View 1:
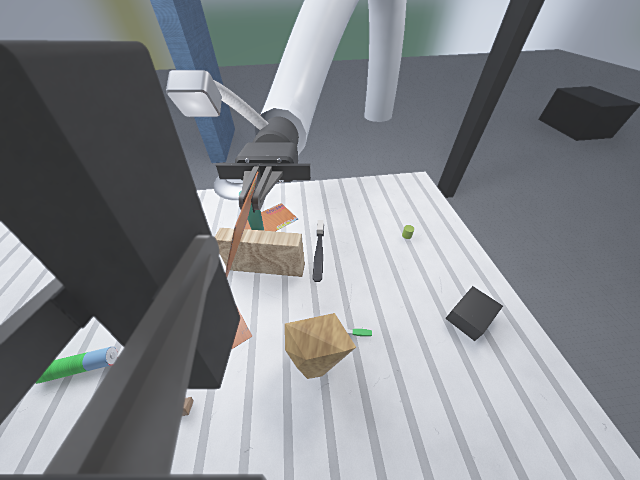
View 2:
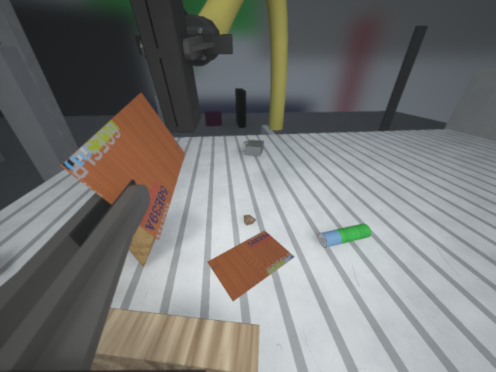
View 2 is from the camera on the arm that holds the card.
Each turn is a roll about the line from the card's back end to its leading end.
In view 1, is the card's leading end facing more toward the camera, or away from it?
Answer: toward

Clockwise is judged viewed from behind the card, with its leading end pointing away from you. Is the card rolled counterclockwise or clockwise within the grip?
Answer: counterclockwise

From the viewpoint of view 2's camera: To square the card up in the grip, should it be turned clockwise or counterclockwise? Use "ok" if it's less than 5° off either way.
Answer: clockwise

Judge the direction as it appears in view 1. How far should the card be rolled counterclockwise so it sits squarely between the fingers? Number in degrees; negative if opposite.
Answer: 20.2
